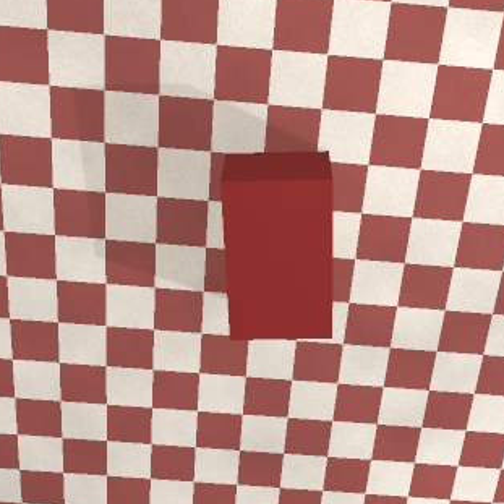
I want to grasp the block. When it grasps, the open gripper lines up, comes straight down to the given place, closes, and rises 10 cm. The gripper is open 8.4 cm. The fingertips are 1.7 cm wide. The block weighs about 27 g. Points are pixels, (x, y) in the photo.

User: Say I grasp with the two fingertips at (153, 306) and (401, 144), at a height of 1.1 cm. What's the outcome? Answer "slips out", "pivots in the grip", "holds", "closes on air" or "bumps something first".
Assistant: holds
